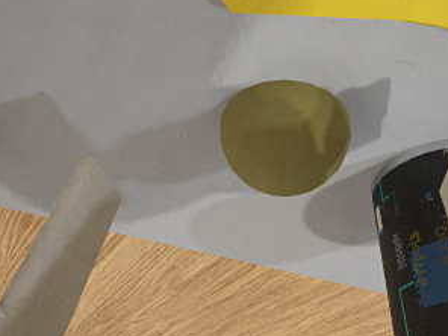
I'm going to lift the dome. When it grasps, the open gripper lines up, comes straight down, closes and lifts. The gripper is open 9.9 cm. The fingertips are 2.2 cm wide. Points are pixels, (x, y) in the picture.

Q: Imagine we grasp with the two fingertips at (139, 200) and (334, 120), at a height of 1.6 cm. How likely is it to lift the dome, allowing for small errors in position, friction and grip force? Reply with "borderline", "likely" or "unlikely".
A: borderline
